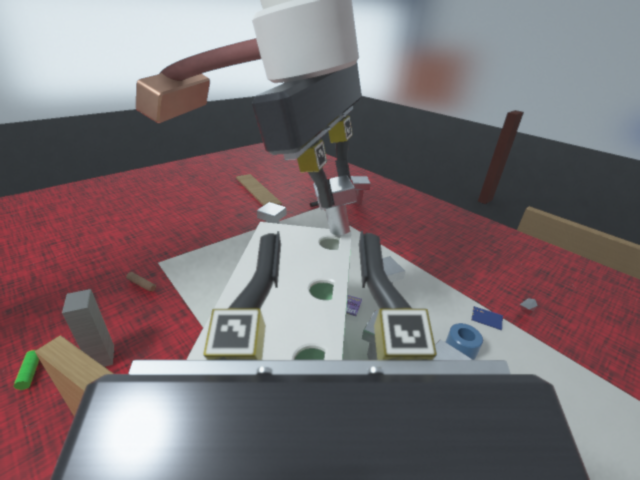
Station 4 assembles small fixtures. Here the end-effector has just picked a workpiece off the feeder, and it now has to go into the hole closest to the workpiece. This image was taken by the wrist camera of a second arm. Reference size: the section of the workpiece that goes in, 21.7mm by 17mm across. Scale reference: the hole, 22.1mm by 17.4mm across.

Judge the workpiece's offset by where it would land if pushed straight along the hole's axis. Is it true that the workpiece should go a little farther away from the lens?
No
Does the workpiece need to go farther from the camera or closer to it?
Closer to the camera, by 15.2 mm.
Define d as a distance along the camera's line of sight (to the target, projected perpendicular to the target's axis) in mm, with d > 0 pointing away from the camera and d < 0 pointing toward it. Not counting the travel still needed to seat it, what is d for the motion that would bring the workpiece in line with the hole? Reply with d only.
-15.2
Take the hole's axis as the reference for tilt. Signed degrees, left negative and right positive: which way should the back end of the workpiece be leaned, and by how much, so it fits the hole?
+15°
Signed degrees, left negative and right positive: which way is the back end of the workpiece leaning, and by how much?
-15°
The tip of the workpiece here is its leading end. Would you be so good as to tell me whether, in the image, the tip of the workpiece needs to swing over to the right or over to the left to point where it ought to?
It needs to swing 15° over to the left.
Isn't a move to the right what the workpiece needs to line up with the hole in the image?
No
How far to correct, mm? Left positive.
7.4 mm
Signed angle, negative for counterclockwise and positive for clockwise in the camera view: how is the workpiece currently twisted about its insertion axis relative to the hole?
-14°
